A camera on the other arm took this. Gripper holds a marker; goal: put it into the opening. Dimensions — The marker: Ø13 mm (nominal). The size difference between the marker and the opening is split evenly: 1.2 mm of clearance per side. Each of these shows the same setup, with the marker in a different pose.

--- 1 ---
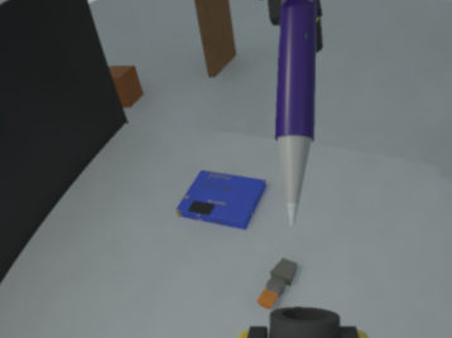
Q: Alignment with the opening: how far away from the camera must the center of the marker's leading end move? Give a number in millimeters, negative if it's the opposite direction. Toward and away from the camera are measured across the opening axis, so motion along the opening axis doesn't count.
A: -1.4

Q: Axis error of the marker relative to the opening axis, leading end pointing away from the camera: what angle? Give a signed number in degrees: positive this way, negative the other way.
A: -1

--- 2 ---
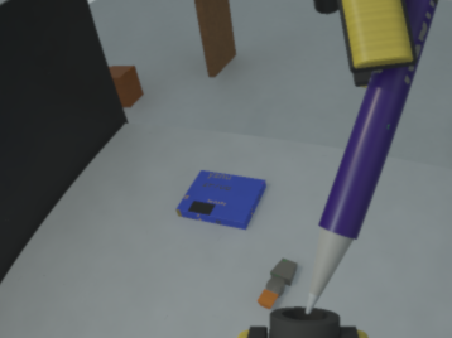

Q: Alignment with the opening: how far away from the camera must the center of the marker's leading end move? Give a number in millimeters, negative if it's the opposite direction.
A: 0.6

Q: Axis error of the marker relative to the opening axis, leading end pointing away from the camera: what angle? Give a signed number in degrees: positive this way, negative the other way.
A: 6

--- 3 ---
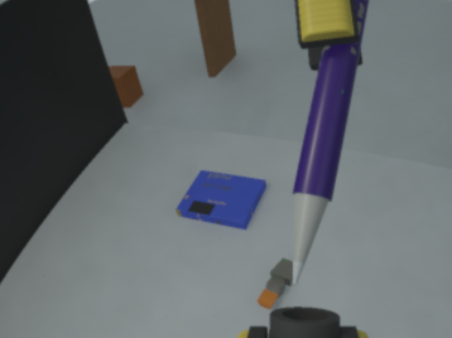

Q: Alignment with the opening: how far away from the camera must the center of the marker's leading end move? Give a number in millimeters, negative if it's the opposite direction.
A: 1.1

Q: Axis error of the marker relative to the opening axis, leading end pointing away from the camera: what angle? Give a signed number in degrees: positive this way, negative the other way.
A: -4

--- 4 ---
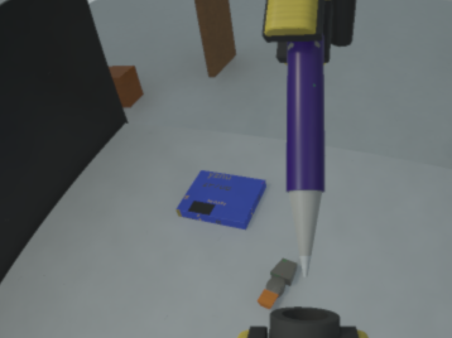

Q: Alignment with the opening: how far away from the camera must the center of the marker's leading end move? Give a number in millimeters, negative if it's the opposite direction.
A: -4.3

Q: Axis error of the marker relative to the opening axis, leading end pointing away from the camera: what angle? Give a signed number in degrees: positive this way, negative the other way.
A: -2

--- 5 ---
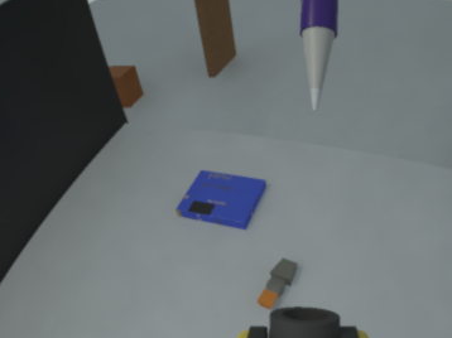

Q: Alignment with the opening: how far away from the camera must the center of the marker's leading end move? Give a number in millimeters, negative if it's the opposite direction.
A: 0.0

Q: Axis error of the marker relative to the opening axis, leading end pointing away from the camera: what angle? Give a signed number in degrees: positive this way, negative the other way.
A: 0

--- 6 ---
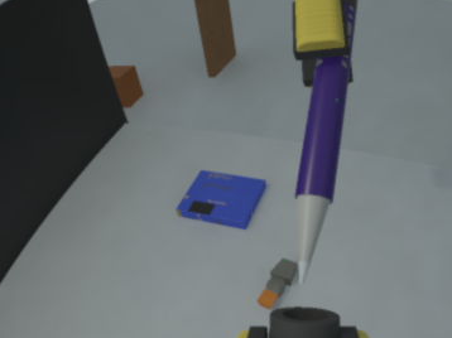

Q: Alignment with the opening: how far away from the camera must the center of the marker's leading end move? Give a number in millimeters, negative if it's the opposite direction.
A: -0.2

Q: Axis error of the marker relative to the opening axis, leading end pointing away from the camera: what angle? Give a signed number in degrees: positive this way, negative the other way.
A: -11

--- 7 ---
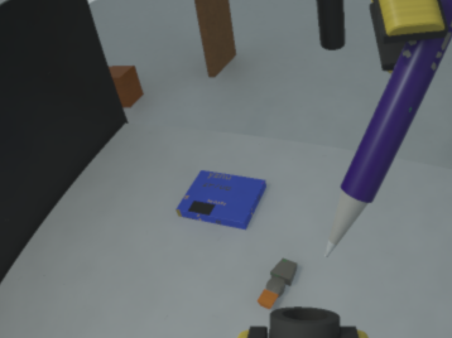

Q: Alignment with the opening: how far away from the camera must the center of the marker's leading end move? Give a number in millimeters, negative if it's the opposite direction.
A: -25.8

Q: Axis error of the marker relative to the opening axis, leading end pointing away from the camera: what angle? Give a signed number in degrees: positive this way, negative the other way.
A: 25
